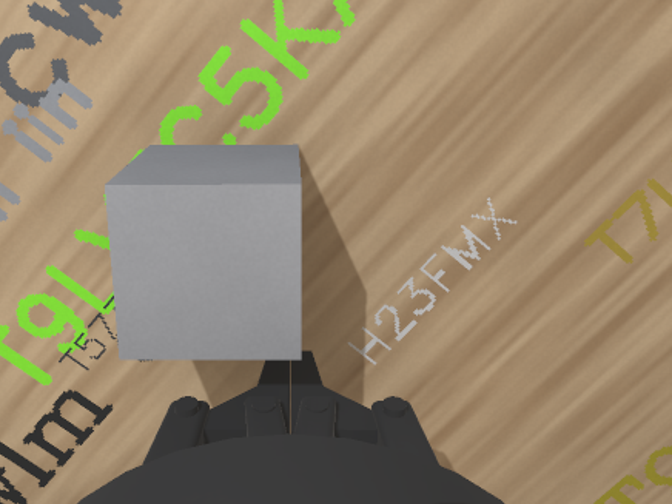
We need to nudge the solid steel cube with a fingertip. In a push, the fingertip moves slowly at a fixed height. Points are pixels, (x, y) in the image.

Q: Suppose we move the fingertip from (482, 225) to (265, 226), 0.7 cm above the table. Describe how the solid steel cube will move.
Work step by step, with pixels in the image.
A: In the image, it goes mostly left.
The center of mass is at (217, 241). Projected to the push's height, it's at (222, 226).
The push's line passes through the center of mass.
Pushing left, through the center of mass, slides it with almost no turn.
Answer: It slides along with almost no turn.
